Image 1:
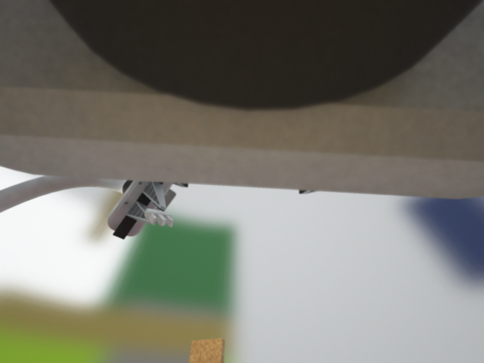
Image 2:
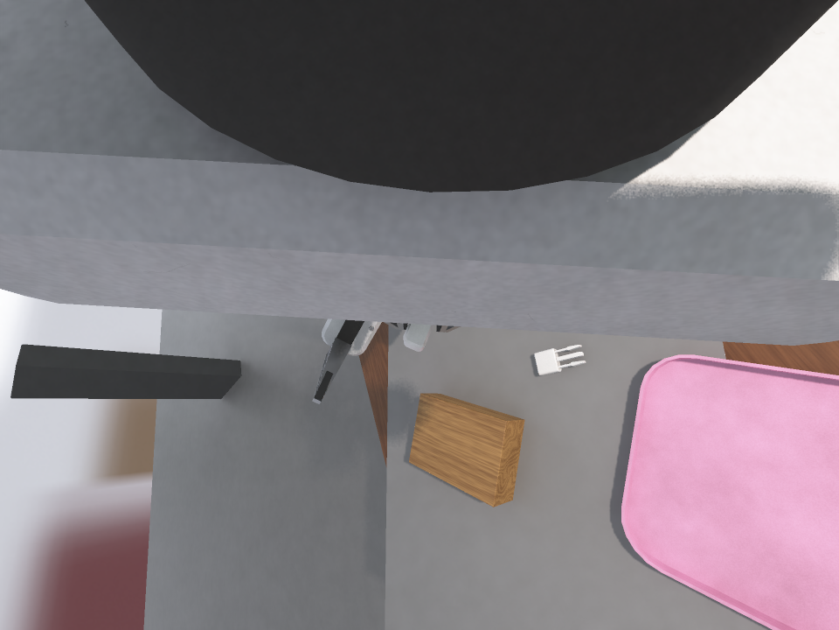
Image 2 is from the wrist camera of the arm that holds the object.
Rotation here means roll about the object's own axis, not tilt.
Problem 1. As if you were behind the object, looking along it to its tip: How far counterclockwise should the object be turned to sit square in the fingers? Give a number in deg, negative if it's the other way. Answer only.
20
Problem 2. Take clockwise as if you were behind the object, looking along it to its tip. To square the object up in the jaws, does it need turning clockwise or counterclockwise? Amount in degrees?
counterclockwise, 20°
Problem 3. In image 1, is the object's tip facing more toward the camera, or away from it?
toward
